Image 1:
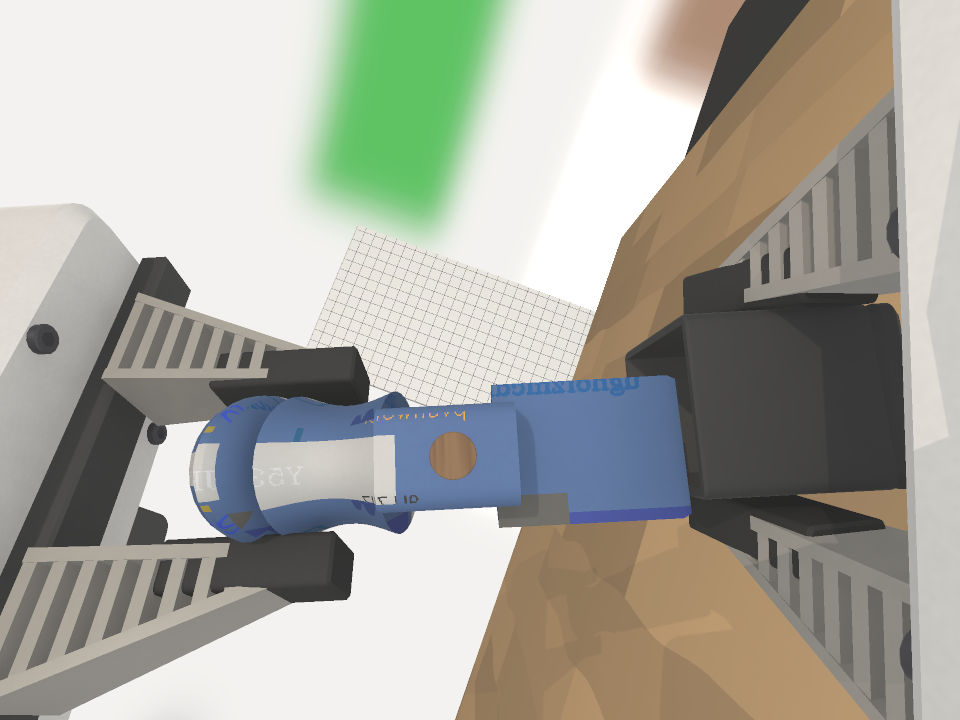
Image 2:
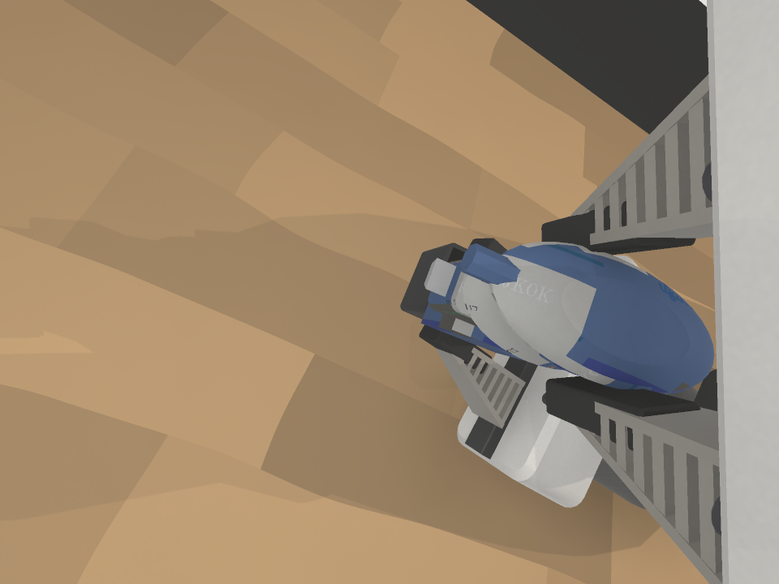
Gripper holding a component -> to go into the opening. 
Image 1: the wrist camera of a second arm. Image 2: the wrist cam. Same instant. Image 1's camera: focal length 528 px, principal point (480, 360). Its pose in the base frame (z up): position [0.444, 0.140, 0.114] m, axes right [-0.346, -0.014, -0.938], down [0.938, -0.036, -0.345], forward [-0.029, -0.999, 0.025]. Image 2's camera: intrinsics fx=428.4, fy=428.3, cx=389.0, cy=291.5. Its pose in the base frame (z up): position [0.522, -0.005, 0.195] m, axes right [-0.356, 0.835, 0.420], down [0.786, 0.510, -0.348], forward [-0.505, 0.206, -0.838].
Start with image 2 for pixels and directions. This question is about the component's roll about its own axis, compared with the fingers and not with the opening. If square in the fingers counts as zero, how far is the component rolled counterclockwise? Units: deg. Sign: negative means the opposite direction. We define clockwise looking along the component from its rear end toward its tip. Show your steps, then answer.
Across its tip, its midline runs from (457, 336) to (477, 282)
Square in the fingers, that would run from (468, 338) to (466, 280)
So it's rolled about 23° clockwise
So: -23

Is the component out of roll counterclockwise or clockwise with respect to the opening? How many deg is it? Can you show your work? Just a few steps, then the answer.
Across its tip, its midline runs from (457, 336) to (477, 282)
Matched to the opening, that would run from (457, 336) to (478, 283)
So it's rolled about 2° counterclockwise
So: Counterclockwise, 2°

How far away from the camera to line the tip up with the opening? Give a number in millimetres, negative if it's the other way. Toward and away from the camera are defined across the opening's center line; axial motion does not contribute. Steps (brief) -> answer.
Image 2: tip at (467, 309), opening at (480, 296)
Image 1: tip at (654, 447), opening at (656, 411)
Let g be the gap along the axis, d the offset away from image 2's camera, and s the offset downward in image 2
s ≈ 4.6 mm
In image 2 it looks -4.1 mm out along the axis: 0.44 g + 0.9 d - 0.03 s = -4.1
In image 1 it looks 0.8 mm out along the axis: 0.95 g - 0.27 d - 0.12 s = 0.8
Solving: g = 0.2 mm, d = -4.5 mm
So: 4.5

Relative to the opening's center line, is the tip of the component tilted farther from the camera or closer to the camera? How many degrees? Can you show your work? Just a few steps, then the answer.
Tip at (467, 309)
50 mm back along its center line: (561, 316)
If it were straight, that would be at (561, 316)
The difference has a component of 0.0 px closer to the camera
At about 3.91 px/mm, that's 0.0 / 3.91 = 0.0 mm
Its rear end leans asin(0.0 / 50) = 0° that way
So: 0°
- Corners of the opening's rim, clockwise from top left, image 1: (626, 359), (681, 324), (700, 488), (638, 475)
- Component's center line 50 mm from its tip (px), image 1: (362, 463)
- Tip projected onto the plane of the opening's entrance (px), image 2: (467, 309)
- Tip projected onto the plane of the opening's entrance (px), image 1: (655, 447)

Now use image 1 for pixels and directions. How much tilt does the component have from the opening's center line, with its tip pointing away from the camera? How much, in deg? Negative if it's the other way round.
0
